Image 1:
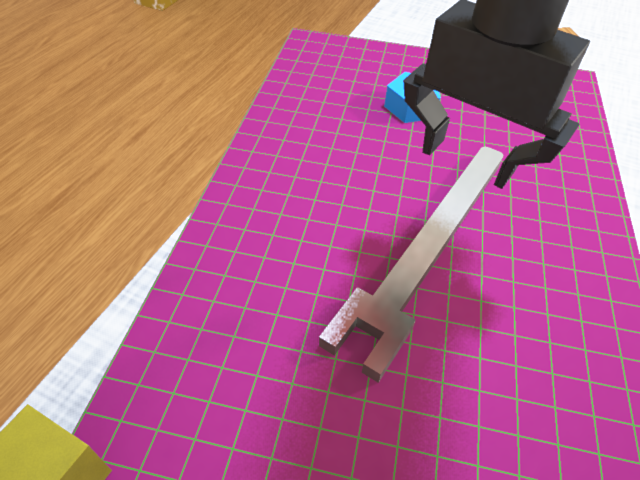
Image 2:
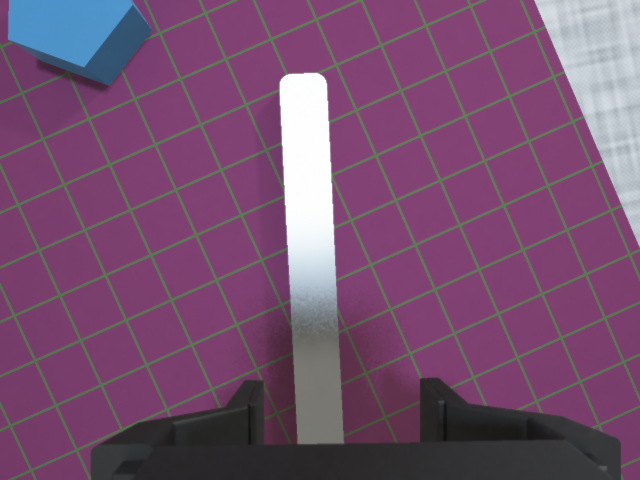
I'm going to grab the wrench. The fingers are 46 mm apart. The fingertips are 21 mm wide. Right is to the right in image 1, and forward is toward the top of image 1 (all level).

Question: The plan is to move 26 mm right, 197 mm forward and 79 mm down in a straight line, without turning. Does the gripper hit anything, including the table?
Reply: Yes.
